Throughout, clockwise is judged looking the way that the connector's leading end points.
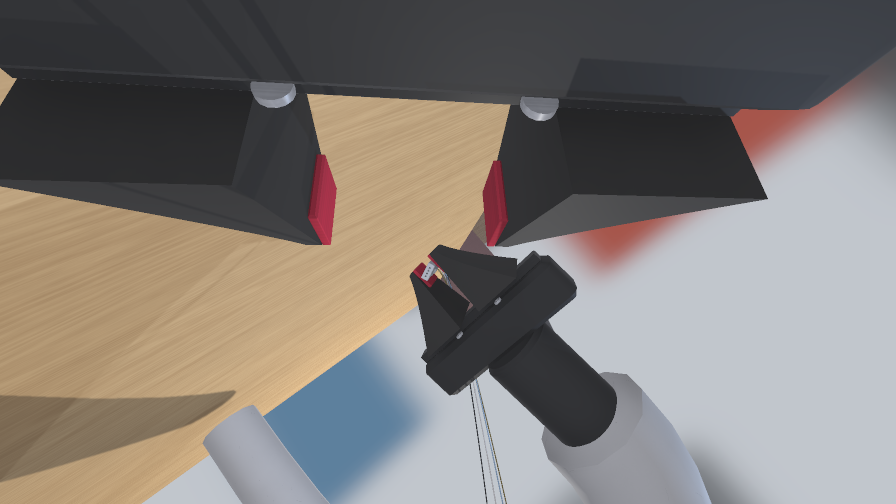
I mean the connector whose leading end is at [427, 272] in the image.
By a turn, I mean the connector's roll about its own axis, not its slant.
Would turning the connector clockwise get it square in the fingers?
No
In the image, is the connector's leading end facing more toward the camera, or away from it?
Toward
